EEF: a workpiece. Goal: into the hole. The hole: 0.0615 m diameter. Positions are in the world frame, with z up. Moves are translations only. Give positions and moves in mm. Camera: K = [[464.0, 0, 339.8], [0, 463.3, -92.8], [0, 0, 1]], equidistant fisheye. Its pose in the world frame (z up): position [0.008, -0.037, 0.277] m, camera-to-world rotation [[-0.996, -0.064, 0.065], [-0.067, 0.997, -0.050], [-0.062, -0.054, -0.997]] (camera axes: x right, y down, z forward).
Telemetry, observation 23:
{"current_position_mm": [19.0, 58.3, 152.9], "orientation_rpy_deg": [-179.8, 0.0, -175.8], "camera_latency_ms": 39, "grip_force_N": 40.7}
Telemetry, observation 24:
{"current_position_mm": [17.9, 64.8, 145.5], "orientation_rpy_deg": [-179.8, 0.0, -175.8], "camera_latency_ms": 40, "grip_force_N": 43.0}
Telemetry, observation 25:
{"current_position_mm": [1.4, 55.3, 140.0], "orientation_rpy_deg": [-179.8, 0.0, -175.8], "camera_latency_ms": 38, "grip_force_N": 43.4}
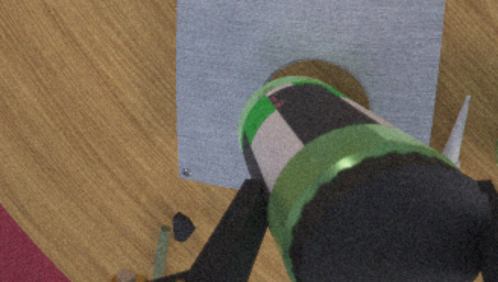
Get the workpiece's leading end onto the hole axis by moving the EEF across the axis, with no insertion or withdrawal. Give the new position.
[-6.7, 52.5, 140.0]
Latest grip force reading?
43.4 N
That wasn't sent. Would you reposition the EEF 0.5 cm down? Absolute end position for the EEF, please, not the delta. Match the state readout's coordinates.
[1.4, 55.3, 135.0]
